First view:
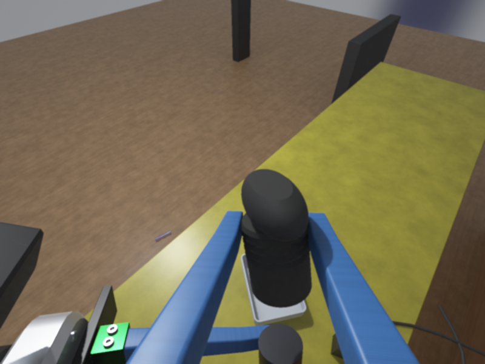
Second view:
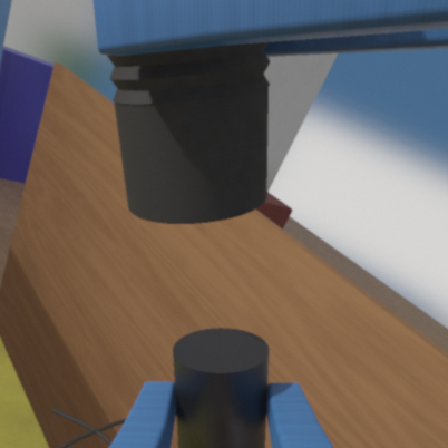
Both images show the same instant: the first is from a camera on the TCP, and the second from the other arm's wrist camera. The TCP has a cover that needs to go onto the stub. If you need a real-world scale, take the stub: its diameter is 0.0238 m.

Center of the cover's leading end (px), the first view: (281,283)

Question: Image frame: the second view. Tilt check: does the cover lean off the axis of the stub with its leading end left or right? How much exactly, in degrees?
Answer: Right, 2°
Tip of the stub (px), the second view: (220,348)
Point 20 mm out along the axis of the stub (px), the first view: (280,315)
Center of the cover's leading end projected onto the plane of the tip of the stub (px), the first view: (280,334)
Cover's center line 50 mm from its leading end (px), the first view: (270,194)

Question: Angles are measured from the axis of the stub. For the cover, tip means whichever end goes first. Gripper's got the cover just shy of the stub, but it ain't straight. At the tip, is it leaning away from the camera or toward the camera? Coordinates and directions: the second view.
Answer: Away

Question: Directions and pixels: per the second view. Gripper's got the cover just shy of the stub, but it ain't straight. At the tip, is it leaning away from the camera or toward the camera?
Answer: Away
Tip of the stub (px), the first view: (280,342)
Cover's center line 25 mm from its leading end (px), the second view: (189,72)
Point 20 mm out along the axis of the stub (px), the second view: (219,271)
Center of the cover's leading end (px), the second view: (196,200)
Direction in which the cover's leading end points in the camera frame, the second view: [0.09, 0.85, 0.53]

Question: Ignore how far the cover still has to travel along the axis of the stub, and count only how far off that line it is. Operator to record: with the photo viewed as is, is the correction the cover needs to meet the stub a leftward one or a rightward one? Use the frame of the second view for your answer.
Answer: Rightward
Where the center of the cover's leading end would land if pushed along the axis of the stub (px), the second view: (200,345)
